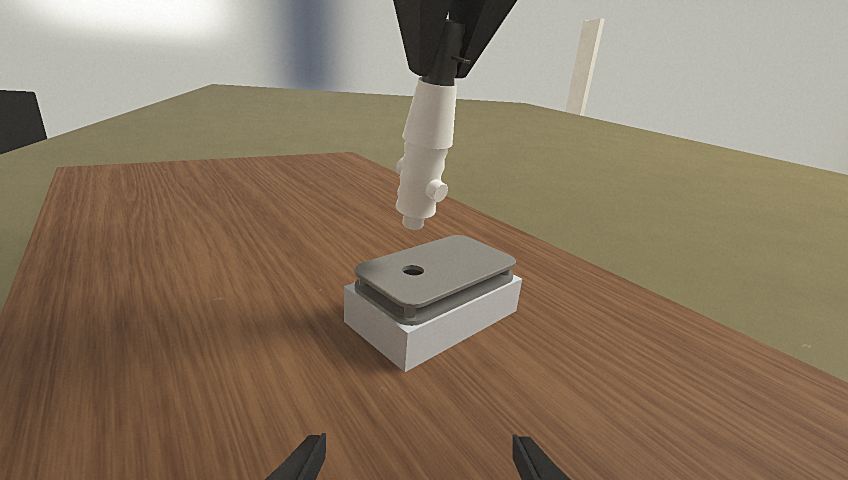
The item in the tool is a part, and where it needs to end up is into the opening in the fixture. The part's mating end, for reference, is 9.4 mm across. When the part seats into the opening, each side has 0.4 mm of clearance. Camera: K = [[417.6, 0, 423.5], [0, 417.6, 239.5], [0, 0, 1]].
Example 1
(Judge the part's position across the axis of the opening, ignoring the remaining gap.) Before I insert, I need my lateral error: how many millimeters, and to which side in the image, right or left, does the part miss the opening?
1.7 mm, left

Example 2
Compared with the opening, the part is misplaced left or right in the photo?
Left

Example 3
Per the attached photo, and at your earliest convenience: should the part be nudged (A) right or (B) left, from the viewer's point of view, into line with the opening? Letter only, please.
A

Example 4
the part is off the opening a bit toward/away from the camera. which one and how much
away, 2.3 mm

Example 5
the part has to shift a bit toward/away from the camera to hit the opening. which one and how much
toward, 2.3 mm

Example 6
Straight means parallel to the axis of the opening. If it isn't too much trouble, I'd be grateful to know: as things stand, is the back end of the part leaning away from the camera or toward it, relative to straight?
Toward

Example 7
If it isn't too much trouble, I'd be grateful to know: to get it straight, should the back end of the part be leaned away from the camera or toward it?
Away

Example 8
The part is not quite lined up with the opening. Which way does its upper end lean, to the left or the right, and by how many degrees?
To the right, 5°
